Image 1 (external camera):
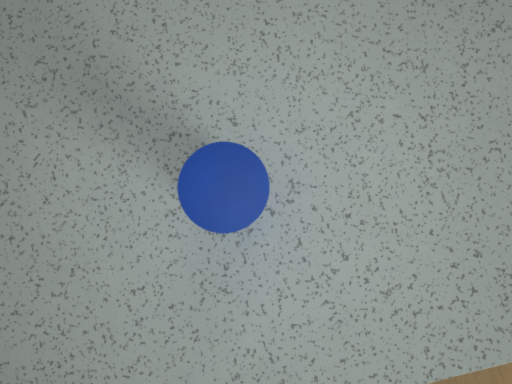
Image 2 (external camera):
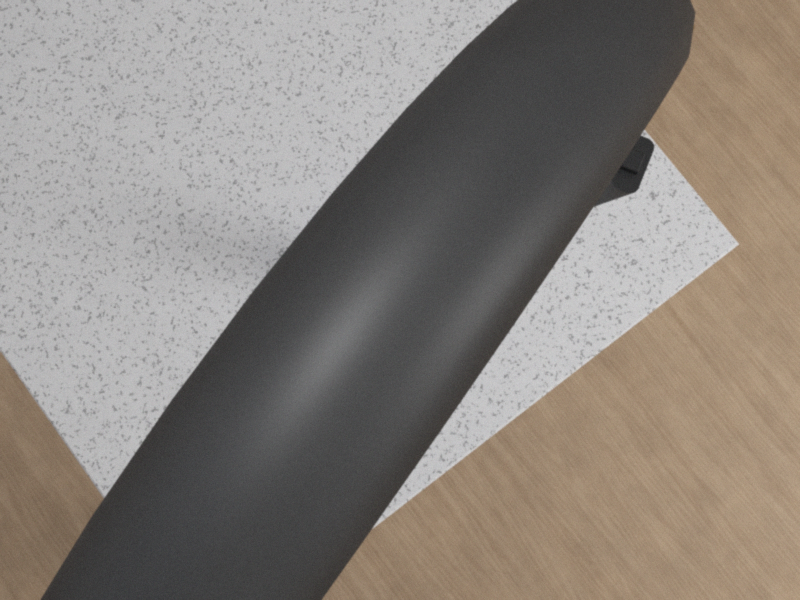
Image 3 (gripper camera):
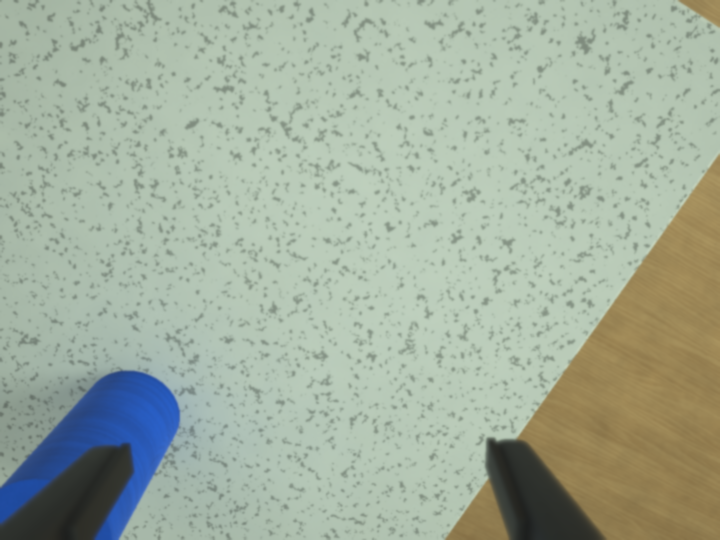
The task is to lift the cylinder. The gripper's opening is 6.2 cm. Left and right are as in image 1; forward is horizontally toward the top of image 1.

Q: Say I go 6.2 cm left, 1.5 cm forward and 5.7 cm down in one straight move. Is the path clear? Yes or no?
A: Yes
